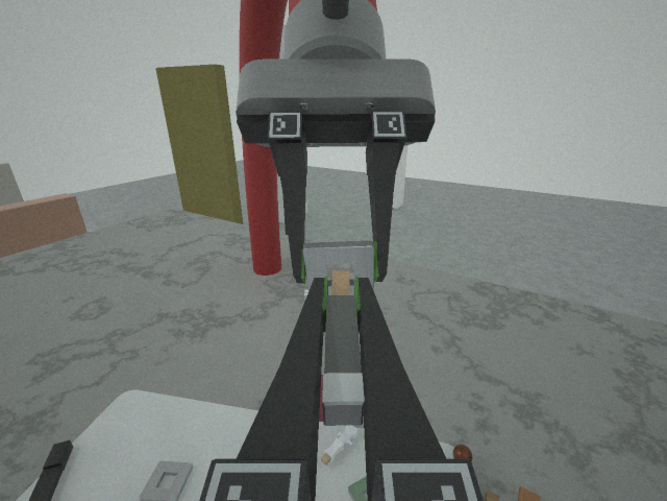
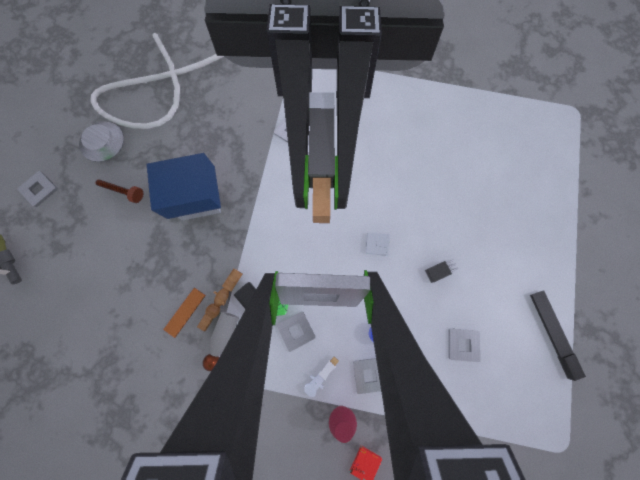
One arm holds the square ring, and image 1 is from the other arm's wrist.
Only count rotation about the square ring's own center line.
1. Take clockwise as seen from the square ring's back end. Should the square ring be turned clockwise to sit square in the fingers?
No

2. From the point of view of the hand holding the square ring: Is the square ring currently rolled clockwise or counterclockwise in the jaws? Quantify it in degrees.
Clockwise, 3°

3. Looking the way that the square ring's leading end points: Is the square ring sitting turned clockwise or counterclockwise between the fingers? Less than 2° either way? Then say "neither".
Clockwise

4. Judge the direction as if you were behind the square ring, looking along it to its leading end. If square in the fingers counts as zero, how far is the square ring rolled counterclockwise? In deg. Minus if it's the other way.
-3
